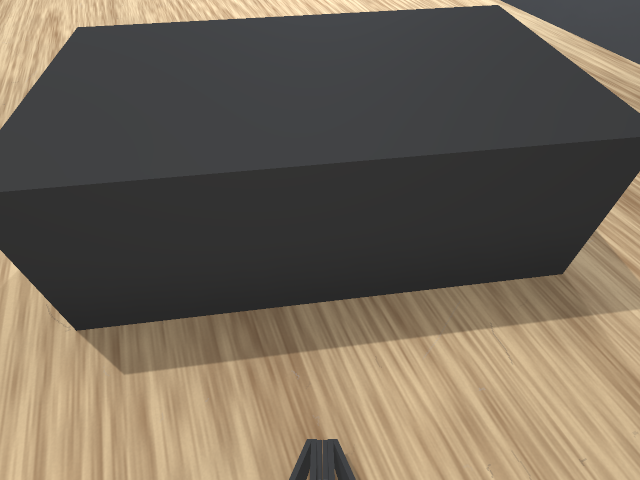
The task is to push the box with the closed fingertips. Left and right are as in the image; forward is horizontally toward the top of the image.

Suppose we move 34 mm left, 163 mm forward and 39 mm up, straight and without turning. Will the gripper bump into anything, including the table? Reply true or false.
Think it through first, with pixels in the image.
Path of the gripper's tip: (322, 450) to (253, 78)
Height above the table: 5 mm to 44 mm
After 55 mm, a finger hits the box at (278, 275).
Answer: true
